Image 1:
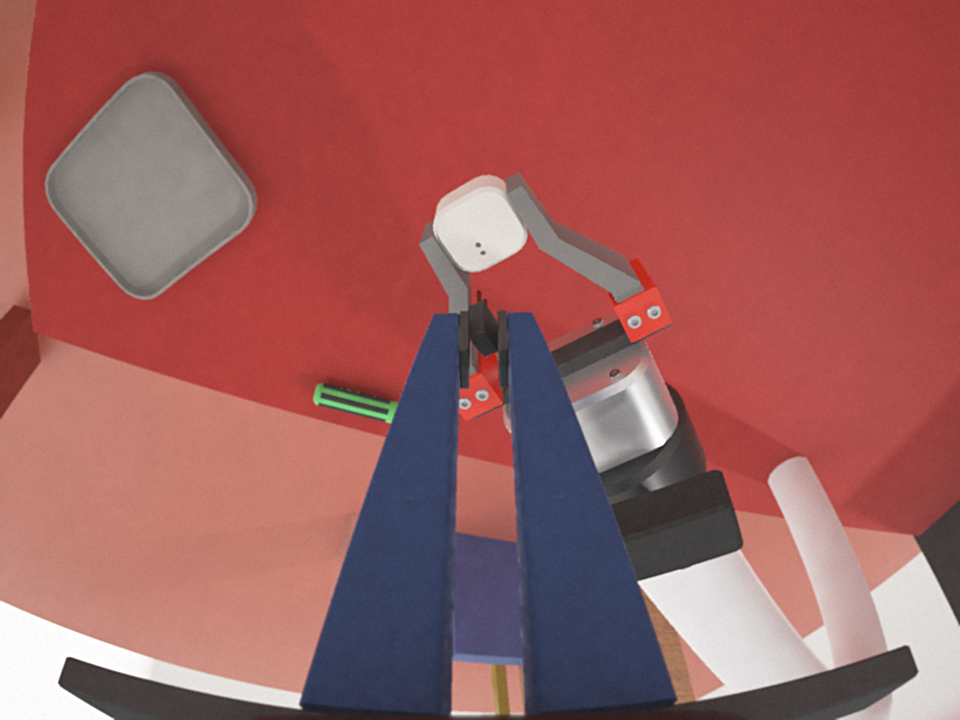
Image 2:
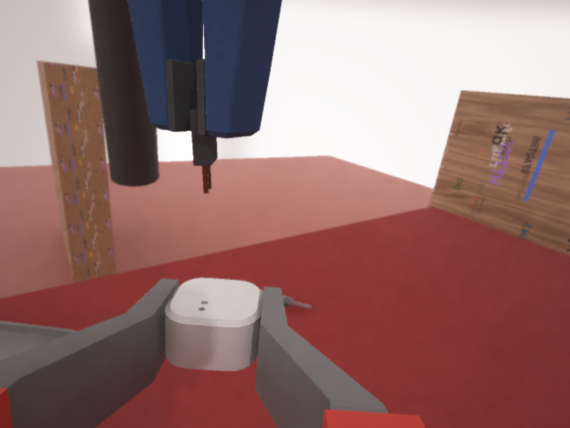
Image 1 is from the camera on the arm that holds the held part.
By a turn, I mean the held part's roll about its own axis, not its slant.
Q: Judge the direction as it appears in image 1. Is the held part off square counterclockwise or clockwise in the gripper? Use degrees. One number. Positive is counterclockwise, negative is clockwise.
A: +29
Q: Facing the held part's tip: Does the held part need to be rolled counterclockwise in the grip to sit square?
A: yes
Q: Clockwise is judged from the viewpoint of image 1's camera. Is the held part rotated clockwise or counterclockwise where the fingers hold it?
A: counterclockwise
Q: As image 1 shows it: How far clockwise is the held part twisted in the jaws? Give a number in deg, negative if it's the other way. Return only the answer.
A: -29
